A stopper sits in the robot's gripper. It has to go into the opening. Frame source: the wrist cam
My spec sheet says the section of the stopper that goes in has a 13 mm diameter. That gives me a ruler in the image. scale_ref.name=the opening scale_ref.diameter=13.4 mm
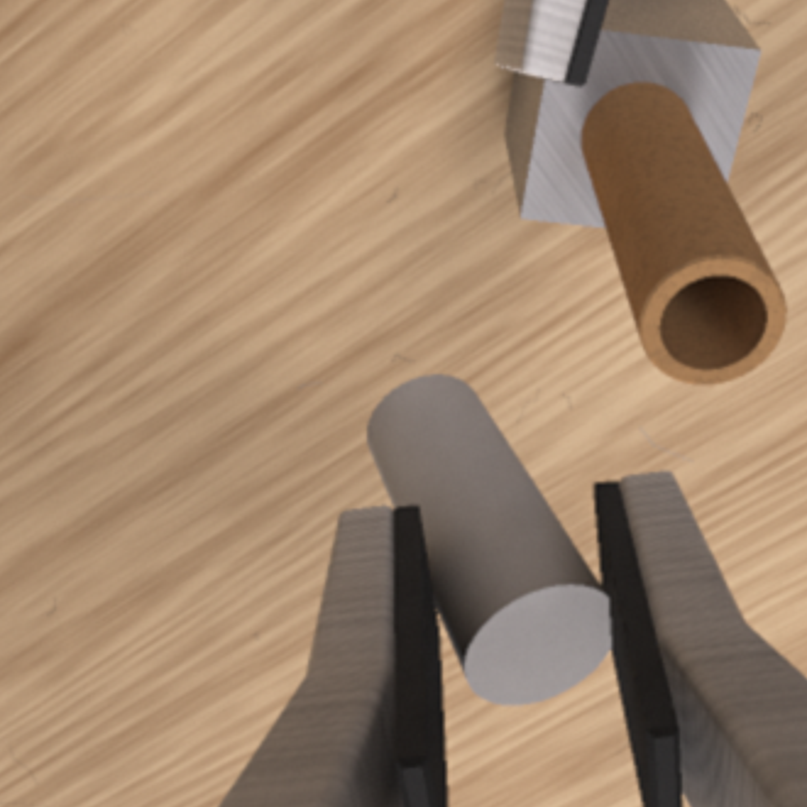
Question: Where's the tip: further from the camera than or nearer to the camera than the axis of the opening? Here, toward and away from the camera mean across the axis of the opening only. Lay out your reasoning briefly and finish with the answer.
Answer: Tip at (424, 424), opening at (713, 323)
Gap along the axis ≈ 31.7 mm
Pushed straight in, it lands at (418, 278)
Its miss has a component of 112.2 px nearer to the camera
Scale that way ≈ 7.24 px/mm
Offset = 112.2 / 7.24 = 15.5 mm
Final answer: nearer

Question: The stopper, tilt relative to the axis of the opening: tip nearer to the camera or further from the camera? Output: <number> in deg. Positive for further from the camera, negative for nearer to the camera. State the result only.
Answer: -9

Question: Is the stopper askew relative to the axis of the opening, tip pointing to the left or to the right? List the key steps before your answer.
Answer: Tip at (424, 424)
30 mm back along its center line: (536, 634)
If it were straight, that would be at (433, 624)
The difference has a component of 92.9 px to the right
At about 11.99 px/mm, that's 92.9 / 11.99 = 7.7 mm
Its rear end leans asin(7.7 / 30) = 15° that way, so its tip points to the left
Final answer: left

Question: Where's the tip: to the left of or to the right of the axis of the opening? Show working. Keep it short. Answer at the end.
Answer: Tip at (424, 424), opening at (713, 323)
Gap along the axis ≈ 31.7 mm
Pushed straight in, it lands at (418, 278)
Its miss has a component of 277.5 px to the left
Scale that way ≈ 8.3 px/mm
Offset = 277.5 / 8.3 = 33.4 mm
Final answer: left

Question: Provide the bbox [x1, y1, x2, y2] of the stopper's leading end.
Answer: [366, 374, 481, 472]

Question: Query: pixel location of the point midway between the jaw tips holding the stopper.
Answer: (513, 558)

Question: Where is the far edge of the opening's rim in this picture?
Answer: (721, 368)

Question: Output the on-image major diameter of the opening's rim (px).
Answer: 110 px

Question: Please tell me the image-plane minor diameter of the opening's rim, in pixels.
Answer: 92 px

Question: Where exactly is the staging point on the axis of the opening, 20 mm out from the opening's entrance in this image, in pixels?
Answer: (749, 411)

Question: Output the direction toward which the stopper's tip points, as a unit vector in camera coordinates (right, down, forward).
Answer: [-0.34, -0.58, 0.74]

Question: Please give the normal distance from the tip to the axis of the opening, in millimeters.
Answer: 36.9 mm
